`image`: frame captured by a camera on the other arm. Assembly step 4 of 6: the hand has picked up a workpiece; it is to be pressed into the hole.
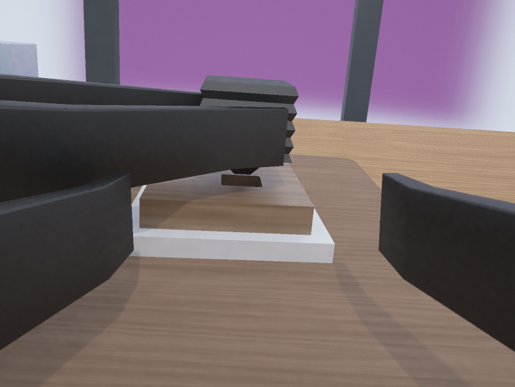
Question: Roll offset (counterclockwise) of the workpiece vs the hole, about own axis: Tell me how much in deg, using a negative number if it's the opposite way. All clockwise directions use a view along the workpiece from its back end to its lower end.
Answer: 0.0

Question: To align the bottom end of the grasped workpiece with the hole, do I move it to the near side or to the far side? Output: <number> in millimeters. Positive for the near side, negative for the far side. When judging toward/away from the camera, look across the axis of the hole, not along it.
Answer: -0.1

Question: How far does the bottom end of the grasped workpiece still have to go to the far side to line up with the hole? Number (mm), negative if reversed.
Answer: 0.1

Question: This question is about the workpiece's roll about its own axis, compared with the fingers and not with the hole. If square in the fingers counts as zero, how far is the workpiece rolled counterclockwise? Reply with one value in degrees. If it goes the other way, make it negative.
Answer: -19.3
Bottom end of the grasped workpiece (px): x=241, y=172
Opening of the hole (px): x=241, y=180
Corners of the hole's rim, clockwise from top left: x=221, y=174, x=259, y=176, x=262, y=187, x=220, y=185
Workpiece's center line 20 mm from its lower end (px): x=244, y=126
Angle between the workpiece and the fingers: 90.0°

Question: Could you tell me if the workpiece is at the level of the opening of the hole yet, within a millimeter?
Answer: No
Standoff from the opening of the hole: 3.7 mm
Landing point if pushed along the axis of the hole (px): x=241, y=180
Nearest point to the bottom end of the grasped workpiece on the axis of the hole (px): x=241, y=172
